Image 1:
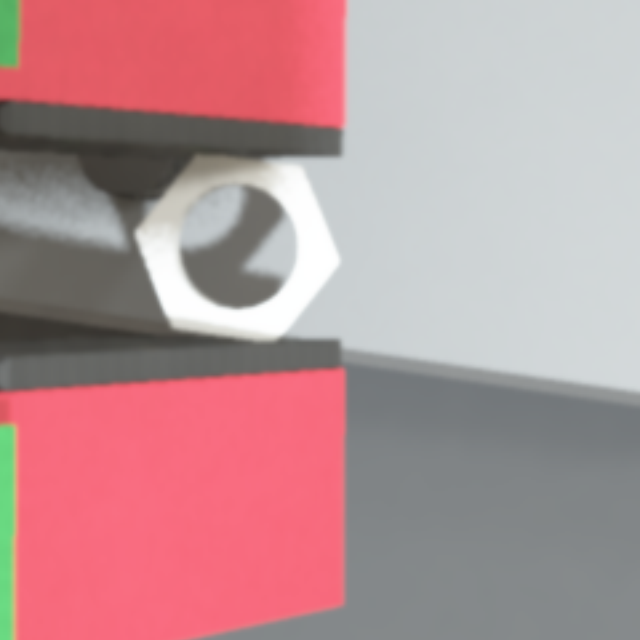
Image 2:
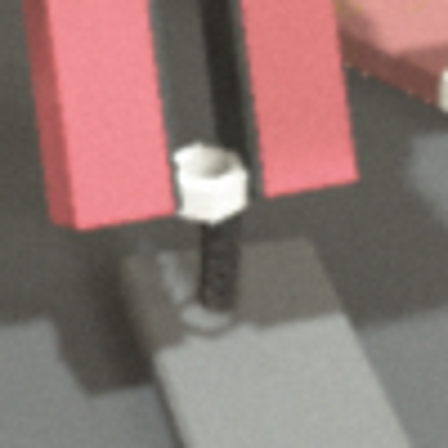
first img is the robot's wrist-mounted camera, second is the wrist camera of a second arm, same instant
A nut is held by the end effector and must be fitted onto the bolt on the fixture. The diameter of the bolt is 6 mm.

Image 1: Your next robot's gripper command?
Swing the nut's tail end 2° to the left, pivoting on its leading end. Move the nut 7.4 mm to the left and 5.8 mm toward the top of the picture. Then guide it straight on.

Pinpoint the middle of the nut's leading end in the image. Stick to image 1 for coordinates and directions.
[240, 247]

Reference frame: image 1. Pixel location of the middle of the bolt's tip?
[124, 147]

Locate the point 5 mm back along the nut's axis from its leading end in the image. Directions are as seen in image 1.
[236, 247]

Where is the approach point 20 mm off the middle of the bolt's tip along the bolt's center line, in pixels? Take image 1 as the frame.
[75, 134]

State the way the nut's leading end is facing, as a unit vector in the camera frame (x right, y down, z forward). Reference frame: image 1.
[0.01, 0.01, 1.00]

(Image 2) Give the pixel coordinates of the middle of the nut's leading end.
[203, 199]

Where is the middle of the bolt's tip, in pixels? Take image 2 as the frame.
[222, 209]

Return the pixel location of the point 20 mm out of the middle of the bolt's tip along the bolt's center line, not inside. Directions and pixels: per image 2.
[227, 82]

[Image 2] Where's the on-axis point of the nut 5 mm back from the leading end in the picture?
[205, 168]

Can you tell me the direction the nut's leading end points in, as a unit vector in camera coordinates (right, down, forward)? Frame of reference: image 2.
[-0.07, 0.89, 0.45]

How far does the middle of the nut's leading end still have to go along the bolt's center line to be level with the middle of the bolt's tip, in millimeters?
6.9 mm

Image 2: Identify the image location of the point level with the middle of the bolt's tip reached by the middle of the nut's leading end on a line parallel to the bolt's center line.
[202, 243]

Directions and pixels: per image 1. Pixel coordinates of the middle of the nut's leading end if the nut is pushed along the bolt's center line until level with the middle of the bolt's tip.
[250, 246]
